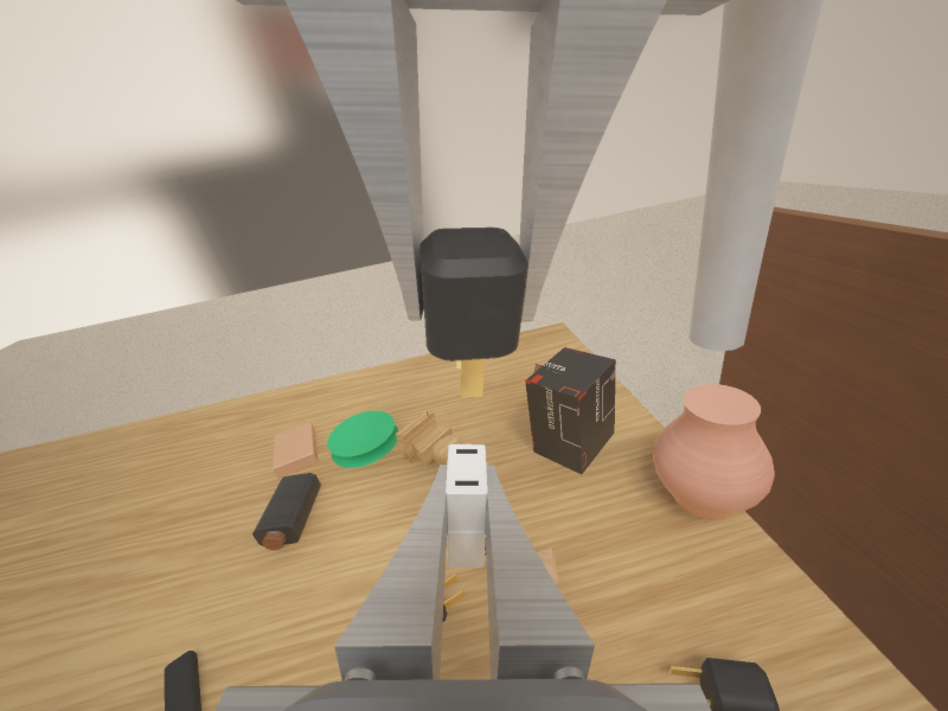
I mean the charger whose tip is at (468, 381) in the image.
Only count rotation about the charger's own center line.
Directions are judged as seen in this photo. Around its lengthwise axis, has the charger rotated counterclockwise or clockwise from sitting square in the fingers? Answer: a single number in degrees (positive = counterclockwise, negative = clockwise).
7

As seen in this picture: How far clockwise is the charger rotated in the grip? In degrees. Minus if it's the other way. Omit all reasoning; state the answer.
-7

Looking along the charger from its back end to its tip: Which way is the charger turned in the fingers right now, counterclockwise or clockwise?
Counterclockwise

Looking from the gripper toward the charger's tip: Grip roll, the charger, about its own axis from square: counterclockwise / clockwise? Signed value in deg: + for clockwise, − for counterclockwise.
-7

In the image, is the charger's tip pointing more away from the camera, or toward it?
Away
